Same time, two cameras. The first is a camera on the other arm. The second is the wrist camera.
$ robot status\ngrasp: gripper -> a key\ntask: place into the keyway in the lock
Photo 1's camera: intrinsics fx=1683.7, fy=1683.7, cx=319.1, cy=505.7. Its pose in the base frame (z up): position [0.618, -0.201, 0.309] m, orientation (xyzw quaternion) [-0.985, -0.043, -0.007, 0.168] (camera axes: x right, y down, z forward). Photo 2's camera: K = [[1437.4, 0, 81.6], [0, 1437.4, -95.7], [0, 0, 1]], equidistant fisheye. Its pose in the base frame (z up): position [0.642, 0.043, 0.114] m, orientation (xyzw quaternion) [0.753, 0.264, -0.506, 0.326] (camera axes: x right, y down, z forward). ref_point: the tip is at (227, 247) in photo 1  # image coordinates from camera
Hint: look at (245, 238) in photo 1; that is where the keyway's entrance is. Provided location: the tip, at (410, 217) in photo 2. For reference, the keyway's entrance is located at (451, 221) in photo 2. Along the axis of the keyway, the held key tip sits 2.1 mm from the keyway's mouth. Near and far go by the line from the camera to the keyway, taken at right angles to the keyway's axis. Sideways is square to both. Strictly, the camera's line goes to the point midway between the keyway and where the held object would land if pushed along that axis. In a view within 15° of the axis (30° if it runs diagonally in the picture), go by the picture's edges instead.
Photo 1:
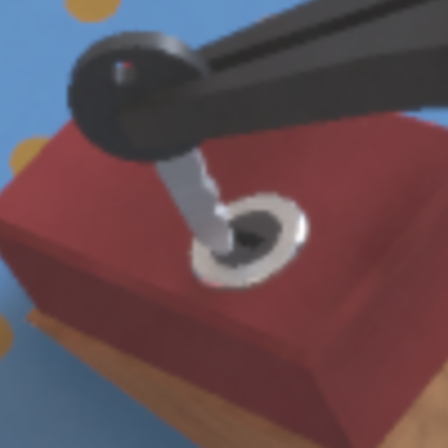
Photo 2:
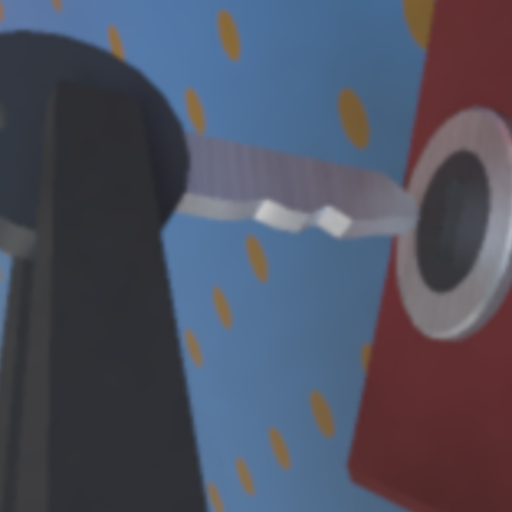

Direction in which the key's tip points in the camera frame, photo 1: [0.34, 0.56, 0.75]
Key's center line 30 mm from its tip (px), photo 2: (93, 152)
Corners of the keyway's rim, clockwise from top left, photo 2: (451, 181), (466, 181), (451, 262), (436, 260)
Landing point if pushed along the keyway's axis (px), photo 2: (430, 220)
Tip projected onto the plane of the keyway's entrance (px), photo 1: (231, 255)
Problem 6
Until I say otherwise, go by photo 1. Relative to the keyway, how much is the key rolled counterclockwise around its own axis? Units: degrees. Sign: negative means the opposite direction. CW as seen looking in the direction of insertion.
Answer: 40
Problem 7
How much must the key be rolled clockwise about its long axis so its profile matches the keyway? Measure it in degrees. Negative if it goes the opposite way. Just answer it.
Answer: 40
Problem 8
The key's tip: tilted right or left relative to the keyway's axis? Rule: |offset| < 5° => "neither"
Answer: neither
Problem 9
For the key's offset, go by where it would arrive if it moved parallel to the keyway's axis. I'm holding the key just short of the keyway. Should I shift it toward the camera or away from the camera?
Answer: I should shift it away from the camera.
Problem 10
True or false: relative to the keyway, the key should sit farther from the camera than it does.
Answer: True
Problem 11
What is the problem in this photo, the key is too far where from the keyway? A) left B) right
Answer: A
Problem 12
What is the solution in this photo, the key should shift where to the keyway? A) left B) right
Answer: B
